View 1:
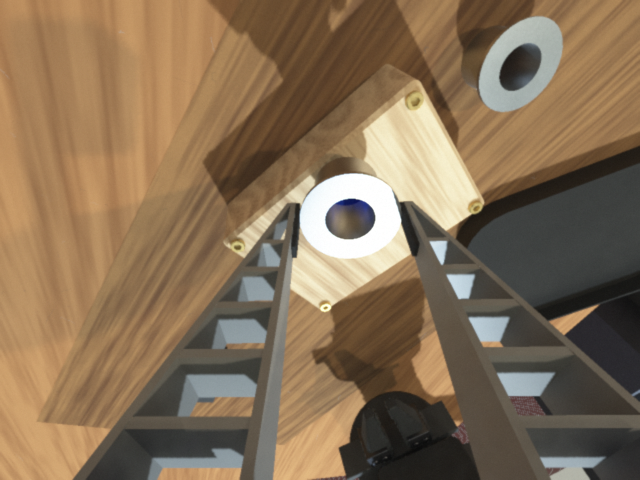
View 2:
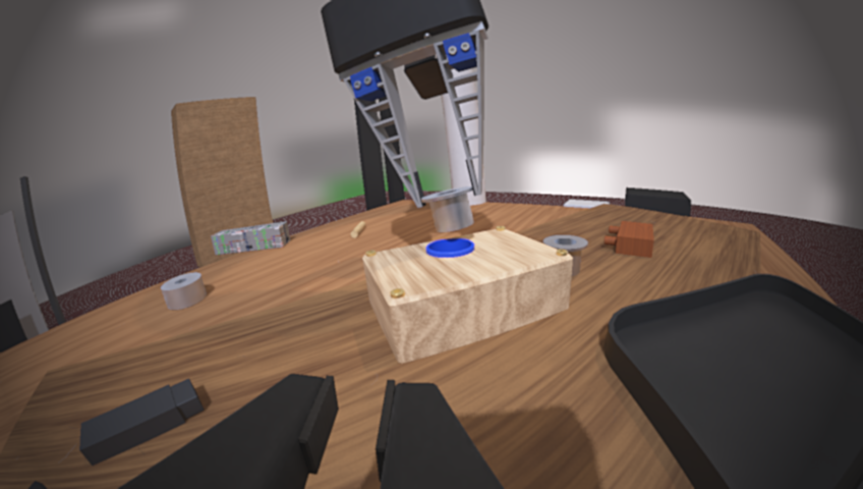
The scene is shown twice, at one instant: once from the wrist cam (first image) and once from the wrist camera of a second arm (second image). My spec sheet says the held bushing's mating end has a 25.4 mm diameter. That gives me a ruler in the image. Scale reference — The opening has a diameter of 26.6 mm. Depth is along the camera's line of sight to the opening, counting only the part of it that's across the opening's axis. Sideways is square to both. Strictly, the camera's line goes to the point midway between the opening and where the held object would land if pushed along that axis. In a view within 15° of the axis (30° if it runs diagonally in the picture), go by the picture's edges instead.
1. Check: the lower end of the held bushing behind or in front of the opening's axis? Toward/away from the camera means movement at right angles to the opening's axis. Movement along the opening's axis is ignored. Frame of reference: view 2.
behind

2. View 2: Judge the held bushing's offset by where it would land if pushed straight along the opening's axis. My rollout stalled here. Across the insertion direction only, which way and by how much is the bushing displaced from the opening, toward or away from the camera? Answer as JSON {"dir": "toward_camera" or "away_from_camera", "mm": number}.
{"dir": "away_from_camera", "mm": 17}

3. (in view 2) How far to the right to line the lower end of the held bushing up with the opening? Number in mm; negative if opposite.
-4

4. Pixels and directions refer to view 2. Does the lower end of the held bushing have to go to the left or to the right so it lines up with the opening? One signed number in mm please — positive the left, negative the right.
4
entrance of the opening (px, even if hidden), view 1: (342, 214)
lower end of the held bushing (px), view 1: (346, 187)
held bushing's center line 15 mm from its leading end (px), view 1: (348, 207)
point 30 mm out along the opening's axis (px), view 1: (359, 258)
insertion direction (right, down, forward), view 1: [-0.16, -0.61, 0.77]
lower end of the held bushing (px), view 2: (455, 226)
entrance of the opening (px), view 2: (450, 245)
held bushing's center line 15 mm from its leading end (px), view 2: (449, 204)
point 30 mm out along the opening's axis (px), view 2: (446, 196)
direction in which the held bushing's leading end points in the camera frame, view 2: [0.25, 0.94, 0.23]
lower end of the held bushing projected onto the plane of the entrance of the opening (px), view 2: (455, 236)
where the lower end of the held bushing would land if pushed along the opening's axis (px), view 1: (342, 178)
